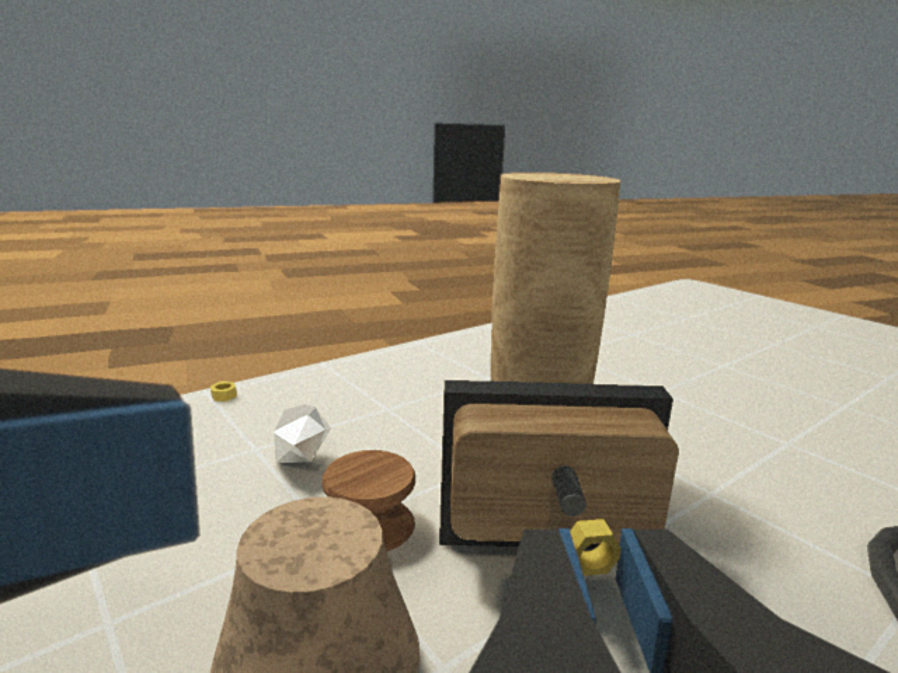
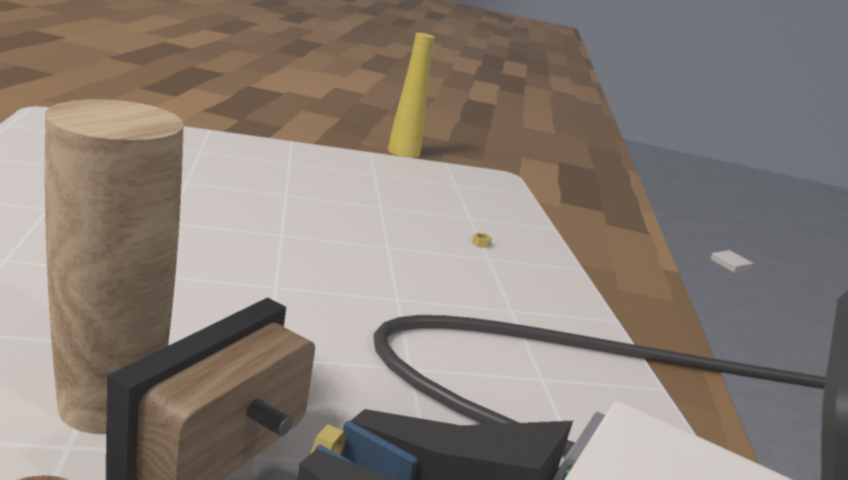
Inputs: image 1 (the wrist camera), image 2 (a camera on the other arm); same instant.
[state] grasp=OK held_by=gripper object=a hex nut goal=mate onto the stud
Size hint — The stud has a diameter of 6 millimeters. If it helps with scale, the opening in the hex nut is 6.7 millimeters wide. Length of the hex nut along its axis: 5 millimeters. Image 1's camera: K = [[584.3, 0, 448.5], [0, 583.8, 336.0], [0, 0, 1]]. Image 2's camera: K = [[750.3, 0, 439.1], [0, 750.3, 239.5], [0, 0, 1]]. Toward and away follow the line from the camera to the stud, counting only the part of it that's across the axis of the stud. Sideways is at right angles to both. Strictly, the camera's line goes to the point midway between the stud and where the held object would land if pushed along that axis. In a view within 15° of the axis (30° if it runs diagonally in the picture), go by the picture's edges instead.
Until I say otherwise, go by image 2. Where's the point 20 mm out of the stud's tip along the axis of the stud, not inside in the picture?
(344, 460)
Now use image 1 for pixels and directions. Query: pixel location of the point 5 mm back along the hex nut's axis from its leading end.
(596, 555)
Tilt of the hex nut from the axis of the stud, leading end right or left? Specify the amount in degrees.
Left, 7.3°
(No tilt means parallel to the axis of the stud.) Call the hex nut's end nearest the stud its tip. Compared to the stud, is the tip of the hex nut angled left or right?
Left.
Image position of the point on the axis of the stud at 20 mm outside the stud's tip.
(594, 569)
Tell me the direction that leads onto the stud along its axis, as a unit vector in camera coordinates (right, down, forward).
[0.00, -0.34, 0.94]
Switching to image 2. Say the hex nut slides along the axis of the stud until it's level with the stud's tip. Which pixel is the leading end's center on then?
(288, 425)
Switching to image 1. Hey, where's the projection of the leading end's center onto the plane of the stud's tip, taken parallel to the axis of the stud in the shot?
(577, 506)
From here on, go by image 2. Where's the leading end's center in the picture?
(319, 443)
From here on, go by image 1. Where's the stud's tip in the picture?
(573, 506)
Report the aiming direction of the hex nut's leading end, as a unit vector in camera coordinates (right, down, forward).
[-0.13, -0.34, 0.93]
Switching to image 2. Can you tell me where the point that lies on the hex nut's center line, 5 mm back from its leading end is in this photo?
(336, 450)
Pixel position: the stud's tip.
(286, 427)
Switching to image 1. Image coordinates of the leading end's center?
(588, 538)
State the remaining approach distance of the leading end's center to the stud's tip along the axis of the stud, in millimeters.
11.0 mm
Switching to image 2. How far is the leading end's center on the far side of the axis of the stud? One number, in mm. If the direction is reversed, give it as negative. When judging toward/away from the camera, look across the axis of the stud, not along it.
0.5
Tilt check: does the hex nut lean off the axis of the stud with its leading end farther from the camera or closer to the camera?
Closer
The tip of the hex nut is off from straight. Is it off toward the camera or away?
toward
